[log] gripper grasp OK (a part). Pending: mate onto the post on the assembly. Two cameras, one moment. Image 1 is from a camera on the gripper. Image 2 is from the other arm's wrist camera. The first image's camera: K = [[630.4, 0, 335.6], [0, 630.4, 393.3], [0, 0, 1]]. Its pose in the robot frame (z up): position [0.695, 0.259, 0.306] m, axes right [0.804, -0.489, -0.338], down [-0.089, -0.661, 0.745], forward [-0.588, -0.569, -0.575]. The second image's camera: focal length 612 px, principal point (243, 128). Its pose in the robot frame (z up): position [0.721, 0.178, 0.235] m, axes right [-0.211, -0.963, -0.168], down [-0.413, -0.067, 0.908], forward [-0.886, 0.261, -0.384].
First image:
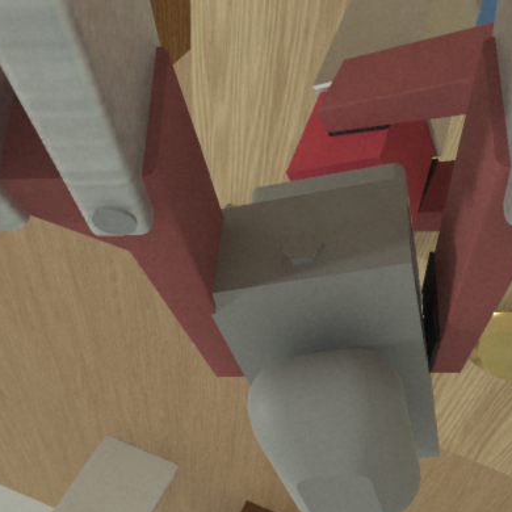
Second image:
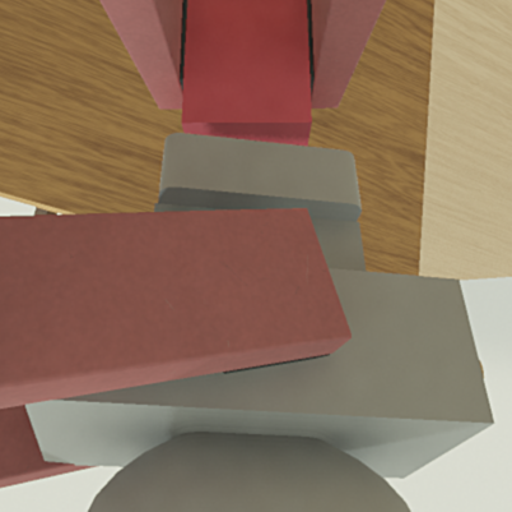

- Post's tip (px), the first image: (350, 205)
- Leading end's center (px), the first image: (340, 234)
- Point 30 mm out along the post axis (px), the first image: (313, 312)
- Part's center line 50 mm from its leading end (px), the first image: (341, 438)
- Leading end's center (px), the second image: (247, 195)
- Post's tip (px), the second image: (247, 148)
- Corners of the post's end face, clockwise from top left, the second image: (181, 122), (311, 122), (303, 169), (194, 170)
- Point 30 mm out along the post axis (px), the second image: (247, 319)
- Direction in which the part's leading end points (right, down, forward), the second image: [0.00, -0.76, 0.65]
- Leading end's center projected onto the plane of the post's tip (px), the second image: (247, 148)
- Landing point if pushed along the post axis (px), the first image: (350, 205)

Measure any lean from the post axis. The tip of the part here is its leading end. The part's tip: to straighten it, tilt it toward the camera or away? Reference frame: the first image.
Toward, by 9°.

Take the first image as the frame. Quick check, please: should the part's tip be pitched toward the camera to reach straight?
Yes

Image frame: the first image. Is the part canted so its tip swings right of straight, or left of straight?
Left

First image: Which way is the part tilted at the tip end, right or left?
Left

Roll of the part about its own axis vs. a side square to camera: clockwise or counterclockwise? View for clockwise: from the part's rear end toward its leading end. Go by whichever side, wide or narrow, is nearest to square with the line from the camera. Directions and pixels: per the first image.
Counterclockwise

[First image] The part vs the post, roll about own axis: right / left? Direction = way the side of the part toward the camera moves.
Right

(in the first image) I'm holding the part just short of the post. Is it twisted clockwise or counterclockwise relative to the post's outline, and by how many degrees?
Clockwise, 11 degrees.

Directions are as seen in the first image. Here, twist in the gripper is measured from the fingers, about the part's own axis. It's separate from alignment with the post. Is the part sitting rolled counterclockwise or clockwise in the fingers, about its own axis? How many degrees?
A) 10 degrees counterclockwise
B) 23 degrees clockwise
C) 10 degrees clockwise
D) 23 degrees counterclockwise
A
